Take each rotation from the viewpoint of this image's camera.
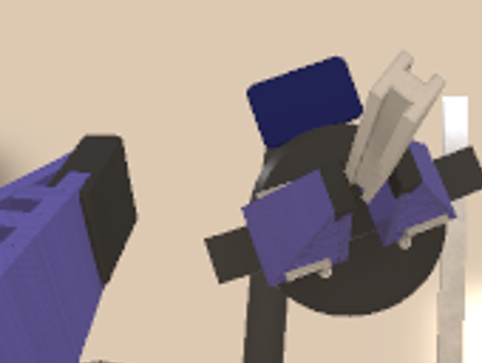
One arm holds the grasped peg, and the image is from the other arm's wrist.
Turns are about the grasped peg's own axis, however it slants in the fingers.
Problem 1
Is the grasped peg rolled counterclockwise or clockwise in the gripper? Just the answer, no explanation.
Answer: Counterclockwise

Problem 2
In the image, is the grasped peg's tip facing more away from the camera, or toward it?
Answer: Toward
